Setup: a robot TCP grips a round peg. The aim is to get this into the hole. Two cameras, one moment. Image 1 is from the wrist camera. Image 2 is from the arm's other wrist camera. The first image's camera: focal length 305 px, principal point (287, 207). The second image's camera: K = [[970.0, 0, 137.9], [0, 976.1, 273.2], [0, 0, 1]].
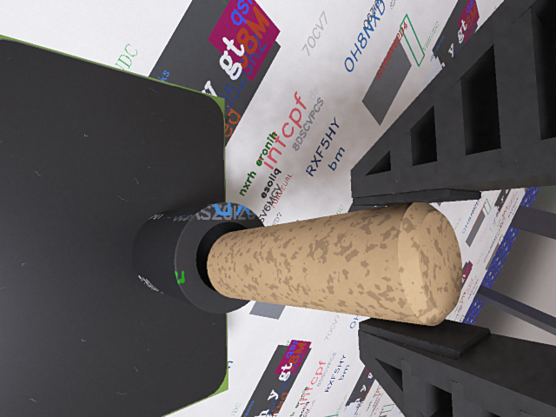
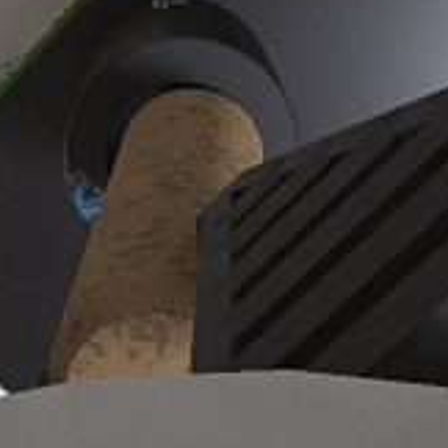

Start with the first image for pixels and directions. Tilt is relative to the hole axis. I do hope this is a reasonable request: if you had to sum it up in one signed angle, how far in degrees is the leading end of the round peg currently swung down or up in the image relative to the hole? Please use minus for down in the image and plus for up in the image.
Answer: -5°
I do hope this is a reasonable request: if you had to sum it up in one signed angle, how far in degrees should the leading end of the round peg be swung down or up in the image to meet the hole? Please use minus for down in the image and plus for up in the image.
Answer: +5°
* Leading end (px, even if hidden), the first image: (233, 264)
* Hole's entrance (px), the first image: (229, 256)
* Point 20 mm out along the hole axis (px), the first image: (267, 261)
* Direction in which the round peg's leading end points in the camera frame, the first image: [-0.66, 0.14, 0.74]
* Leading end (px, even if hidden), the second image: (192, 153)
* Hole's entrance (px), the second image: (181, 158)
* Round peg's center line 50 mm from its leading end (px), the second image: (168, 325)
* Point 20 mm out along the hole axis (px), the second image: (182, 202)
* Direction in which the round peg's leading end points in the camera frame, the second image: [0.10, -0.44, 0.89]
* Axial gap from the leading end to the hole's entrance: 2.8 mm
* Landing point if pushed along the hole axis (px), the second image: (191, 148)
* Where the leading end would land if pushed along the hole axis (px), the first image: (229, 263)
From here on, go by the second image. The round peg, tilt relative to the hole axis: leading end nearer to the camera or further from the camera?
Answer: Nearer
